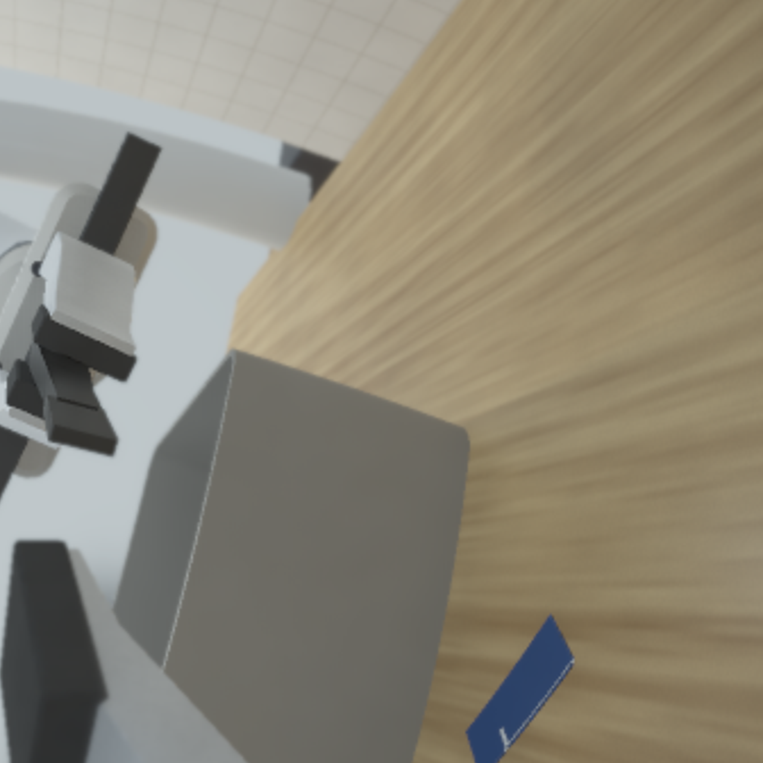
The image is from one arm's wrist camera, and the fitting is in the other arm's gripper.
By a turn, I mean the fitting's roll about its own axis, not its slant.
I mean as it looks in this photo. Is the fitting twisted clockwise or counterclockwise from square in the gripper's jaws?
counterclockwise

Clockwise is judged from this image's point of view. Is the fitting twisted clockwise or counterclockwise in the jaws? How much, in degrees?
counterclockwise, 10 degrees

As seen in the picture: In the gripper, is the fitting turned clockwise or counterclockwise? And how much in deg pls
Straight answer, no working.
counterclockwise, 10 degrees
